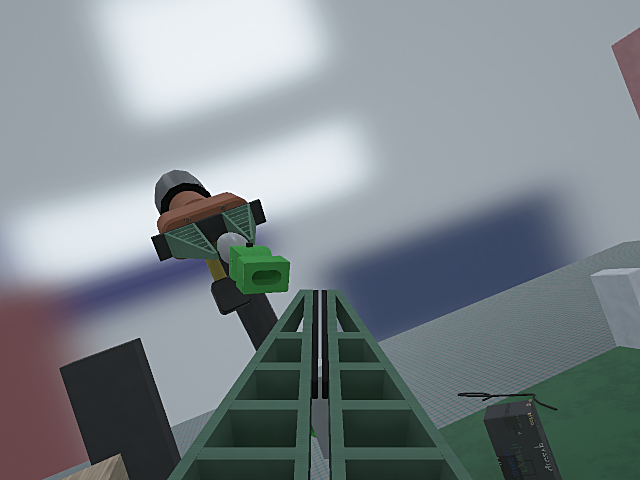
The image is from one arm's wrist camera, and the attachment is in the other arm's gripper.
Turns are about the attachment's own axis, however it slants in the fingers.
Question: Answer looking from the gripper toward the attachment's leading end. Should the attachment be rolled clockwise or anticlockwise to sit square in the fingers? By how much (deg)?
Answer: Clockwise, 21°

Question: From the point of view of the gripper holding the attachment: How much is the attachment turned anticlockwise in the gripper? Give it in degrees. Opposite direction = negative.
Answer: 21

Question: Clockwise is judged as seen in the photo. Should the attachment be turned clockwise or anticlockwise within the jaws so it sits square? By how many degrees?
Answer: Anticlockwise, 21°
